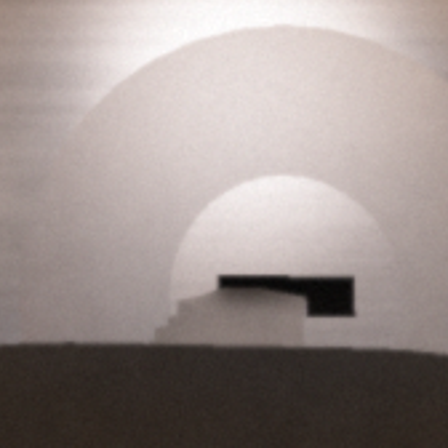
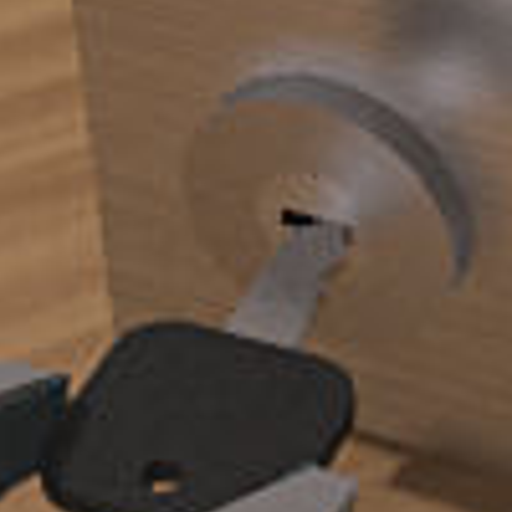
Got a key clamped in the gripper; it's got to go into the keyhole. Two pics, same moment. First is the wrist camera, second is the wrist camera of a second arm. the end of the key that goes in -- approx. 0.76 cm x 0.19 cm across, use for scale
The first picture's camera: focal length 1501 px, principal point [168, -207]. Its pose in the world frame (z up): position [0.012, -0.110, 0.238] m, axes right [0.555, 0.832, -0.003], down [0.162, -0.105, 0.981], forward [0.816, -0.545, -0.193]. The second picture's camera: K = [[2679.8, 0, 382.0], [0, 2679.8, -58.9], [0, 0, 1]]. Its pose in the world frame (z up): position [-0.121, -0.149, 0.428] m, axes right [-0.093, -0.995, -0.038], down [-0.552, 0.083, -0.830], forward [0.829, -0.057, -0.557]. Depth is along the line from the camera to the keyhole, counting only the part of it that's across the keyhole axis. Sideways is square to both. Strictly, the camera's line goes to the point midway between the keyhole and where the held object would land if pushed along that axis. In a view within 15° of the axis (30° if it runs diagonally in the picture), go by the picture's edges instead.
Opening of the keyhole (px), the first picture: [285, 295]
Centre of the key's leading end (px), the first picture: [241, 304]
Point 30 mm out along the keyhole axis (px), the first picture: [308, 400]
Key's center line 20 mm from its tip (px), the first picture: [218, 378]
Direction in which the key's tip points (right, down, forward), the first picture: [0.10, 0.17, 0.98]
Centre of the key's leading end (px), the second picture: [337, 229]
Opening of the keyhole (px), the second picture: [315, 225]
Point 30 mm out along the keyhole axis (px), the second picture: [173, 414]
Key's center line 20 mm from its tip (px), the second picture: [254, 351]
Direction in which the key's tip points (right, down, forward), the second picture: [0.38, -0.51, 0.77]
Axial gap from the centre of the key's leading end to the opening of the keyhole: 0.000 m
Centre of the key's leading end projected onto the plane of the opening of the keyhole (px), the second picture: [338, 228]
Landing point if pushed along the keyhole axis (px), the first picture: [241, 304]

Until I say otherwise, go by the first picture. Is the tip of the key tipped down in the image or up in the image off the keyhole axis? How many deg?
1° up

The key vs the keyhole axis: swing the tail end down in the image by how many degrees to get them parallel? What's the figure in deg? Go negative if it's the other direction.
-1

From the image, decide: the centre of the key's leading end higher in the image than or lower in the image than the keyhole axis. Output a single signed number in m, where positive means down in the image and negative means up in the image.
0.000

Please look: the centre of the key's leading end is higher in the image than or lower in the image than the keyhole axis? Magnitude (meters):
0.000 m

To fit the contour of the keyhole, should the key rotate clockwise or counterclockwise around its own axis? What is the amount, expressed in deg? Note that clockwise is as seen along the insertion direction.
0°

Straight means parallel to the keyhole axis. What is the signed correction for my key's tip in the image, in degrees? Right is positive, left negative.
-3°

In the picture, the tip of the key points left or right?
right

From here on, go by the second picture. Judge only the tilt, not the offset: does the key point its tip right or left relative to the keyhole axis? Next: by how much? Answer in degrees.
2° left

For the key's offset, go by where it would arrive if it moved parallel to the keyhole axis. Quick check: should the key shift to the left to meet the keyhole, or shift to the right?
It should shift to the left.

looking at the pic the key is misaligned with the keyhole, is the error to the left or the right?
to the right
